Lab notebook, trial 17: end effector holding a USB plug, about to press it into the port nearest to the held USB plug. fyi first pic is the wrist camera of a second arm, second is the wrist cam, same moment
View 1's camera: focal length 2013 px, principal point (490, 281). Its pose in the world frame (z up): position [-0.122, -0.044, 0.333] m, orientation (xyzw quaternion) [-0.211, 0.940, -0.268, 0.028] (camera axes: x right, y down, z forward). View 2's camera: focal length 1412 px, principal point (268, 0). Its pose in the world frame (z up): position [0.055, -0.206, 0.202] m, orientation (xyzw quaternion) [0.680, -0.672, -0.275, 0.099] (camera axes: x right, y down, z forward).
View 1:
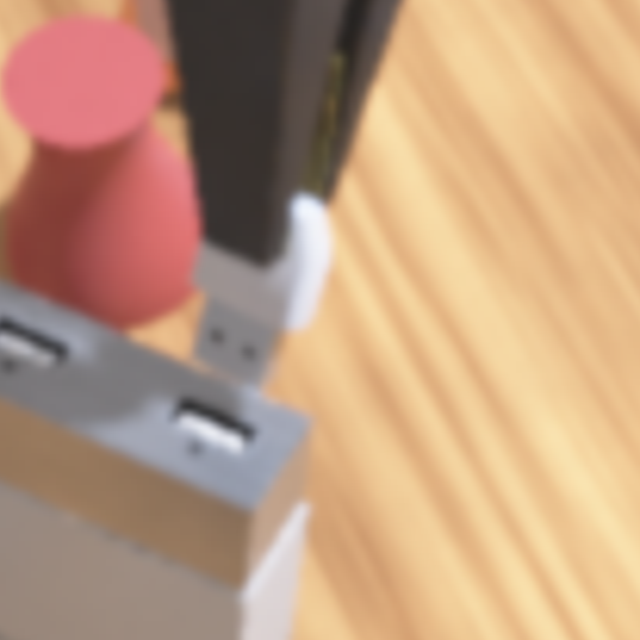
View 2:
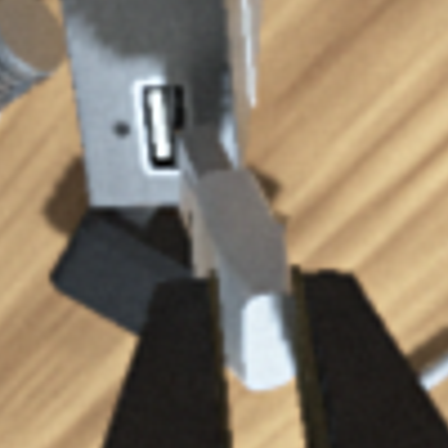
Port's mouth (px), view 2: (165, 128)
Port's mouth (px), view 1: (213, 423)
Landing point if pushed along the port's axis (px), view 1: (229, 403)
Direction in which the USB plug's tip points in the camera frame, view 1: [-0.28, 0.83, 0.49]
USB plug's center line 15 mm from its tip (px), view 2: (230, 249)
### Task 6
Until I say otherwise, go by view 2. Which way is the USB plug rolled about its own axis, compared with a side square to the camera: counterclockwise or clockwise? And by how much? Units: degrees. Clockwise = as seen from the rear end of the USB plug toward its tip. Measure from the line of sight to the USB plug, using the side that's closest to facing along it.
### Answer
16.4 deg clockwise
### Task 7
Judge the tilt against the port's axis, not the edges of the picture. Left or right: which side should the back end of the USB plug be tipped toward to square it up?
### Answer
Left
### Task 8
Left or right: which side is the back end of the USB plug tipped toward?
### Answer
Right
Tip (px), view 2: (196, 167)
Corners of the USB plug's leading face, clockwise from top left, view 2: (176, 128), (214, 121), (216, 204), (179, 211)
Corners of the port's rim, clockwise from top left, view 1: (184, 394), (261, 428), (244, 453), (166, 418)
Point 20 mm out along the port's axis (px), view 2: (147, 235)
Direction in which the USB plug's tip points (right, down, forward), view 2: [-0.29, -0.49, 0.82]
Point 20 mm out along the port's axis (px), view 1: (220, 334)
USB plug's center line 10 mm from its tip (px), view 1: (247, 313)
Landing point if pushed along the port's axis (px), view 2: (201, 128)
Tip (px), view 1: (231, 370)
